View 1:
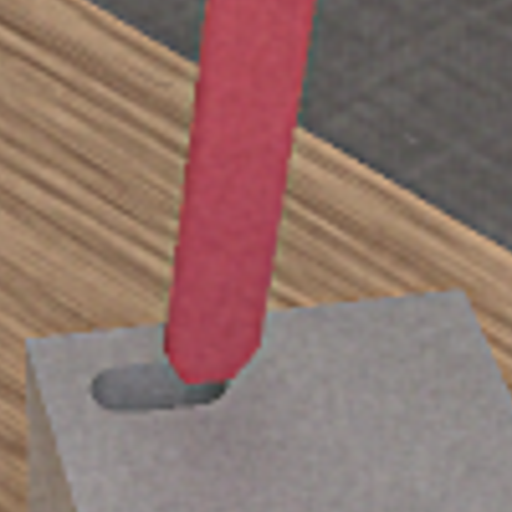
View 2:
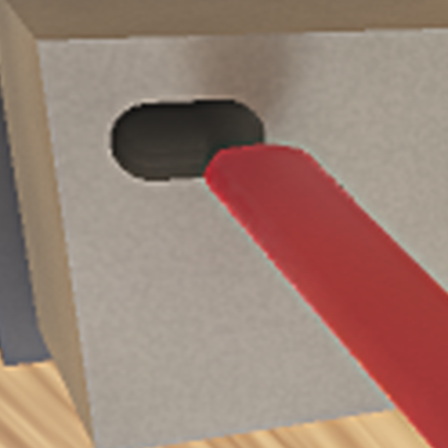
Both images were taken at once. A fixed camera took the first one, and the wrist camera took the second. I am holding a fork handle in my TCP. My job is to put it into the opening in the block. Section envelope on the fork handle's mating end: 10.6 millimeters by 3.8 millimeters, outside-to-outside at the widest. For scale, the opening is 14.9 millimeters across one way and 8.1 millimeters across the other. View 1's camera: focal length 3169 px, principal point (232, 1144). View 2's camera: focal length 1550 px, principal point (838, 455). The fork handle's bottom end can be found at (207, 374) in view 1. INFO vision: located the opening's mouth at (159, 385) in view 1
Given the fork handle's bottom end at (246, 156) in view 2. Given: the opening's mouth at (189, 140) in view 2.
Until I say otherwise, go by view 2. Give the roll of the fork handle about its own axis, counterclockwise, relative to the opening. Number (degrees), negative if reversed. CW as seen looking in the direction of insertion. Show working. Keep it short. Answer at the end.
Across its leading end, its midline runs from (214, 161) to (277, 152)
Matched to the opening, that would run from (214, 159) to (277, 153)
So it's rolled about 4° counterclockwise
Answer: +4
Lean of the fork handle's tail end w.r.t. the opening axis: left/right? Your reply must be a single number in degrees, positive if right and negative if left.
+3
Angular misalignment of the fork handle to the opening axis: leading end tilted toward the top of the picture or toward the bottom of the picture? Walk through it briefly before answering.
Leading end at (246, 156)
30 mm back along its center line: (355, 273)
If it were straight, that would be at (332, 243)
The difference has a component of 35.2 px toward the bottom of the picture
At about 10.61 px/mm, that's 35.2 / 10.61 = 3.3 mm
Its tail end leans asin(3.3 / 30) = 6° that way, so its leading end points toward the top of the picture
Answer: Up
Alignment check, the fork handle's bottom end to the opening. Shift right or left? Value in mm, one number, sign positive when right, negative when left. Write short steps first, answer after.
Leading end at (246, 156), opening at (189, 140)
Gap along the axis ≈ 2.0 mm
Pushed straight in, it lands at (241, 151)
Its miss has a component of 48.5 px right
Scale that way ≈ 10.26 px/mm
Offset = 48.5 / 10.26 = 4.7 mm
Answer: -4.7
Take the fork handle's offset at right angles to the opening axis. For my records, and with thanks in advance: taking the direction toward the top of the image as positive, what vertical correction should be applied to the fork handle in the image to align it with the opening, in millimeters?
+2.0 mm
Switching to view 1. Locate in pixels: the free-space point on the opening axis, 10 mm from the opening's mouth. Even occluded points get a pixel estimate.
(160, 307)
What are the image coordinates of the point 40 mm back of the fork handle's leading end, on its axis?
(252, 58)
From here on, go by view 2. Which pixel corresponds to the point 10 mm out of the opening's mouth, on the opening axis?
(213, 165)
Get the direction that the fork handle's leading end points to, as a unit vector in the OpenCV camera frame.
[-0.58, -0.48, 0.66]
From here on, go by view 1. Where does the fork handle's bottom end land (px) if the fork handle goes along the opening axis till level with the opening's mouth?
(207, 389)
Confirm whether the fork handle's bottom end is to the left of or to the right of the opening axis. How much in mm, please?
Right, 5.1 mm
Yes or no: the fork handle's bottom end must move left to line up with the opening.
Yes
